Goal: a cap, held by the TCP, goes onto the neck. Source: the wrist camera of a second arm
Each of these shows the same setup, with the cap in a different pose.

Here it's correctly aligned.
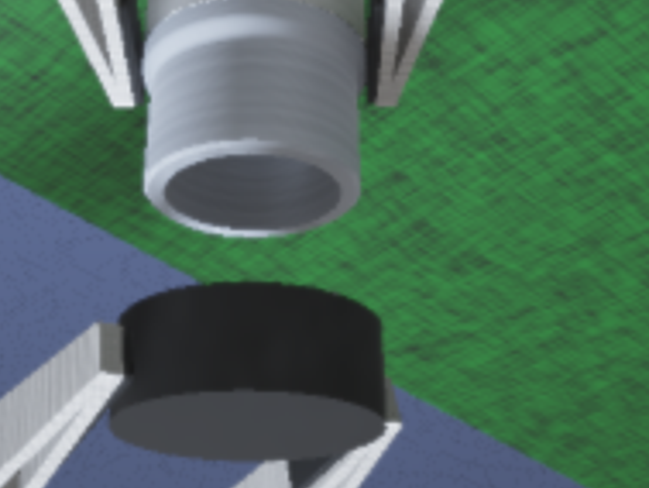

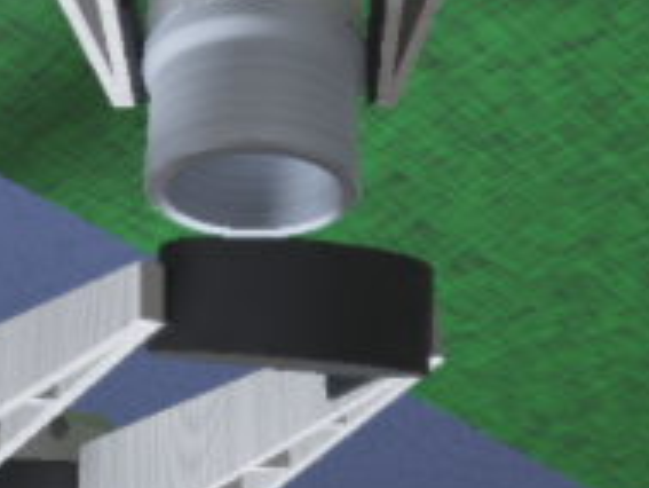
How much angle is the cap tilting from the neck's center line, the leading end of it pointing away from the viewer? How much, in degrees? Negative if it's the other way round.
-14

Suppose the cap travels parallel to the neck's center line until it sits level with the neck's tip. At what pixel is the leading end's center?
[296, 160]

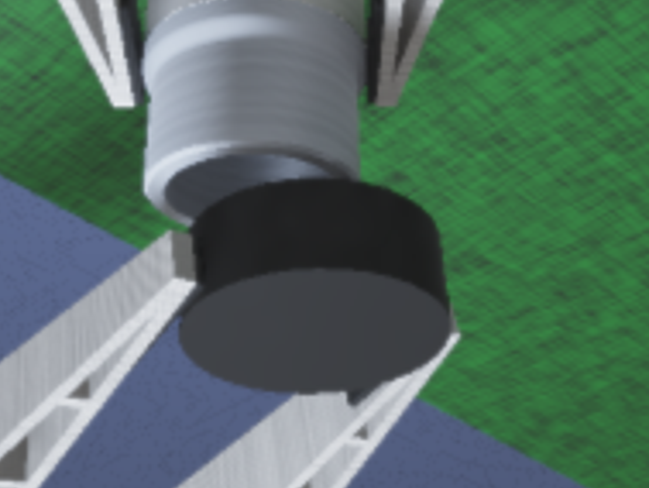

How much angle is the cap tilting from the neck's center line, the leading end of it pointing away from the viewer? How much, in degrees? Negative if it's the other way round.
+8

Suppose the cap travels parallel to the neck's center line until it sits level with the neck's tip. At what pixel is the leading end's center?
[311, 190]

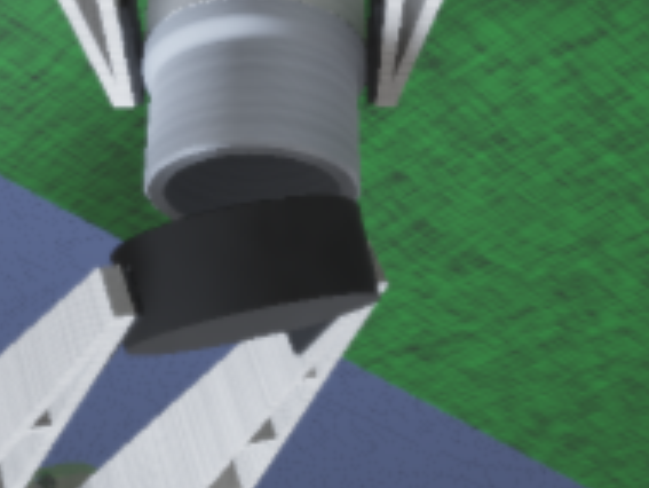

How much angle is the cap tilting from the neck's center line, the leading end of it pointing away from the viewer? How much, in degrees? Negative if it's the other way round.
-12

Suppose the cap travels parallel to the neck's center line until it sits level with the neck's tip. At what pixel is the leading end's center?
[236, 193]

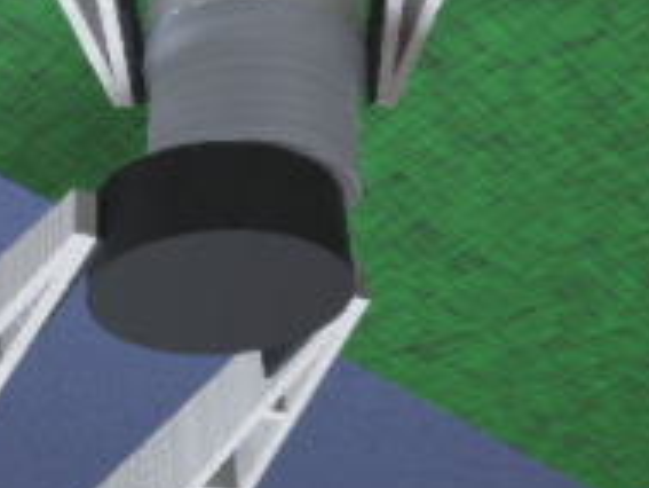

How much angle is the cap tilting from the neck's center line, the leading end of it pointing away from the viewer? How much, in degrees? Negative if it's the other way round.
+7

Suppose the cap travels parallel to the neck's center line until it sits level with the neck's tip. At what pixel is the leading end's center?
[219, 186]

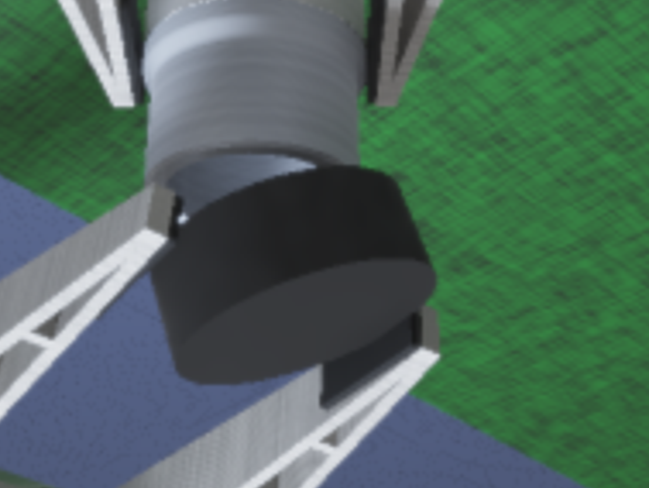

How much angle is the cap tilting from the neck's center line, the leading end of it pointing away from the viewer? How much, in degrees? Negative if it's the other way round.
+1

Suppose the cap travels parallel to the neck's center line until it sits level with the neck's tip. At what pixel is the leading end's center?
[277, 175]

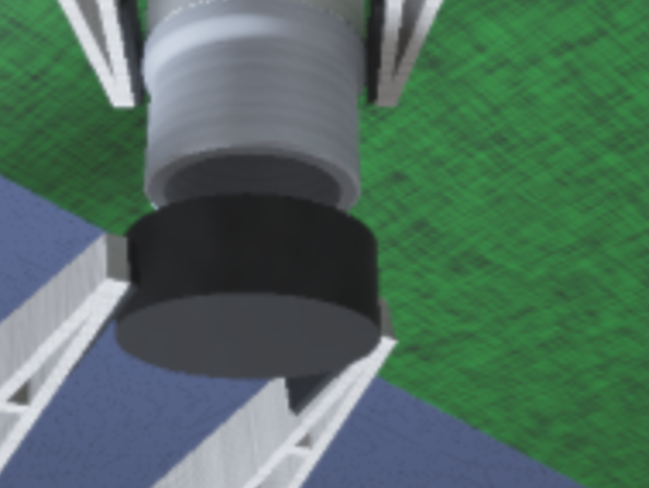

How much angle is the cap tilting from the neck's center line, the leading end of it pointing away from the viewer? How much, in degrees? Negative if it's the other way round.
0

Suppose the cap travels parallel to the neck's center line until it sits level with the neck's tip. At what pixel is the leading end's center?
[251, 194]
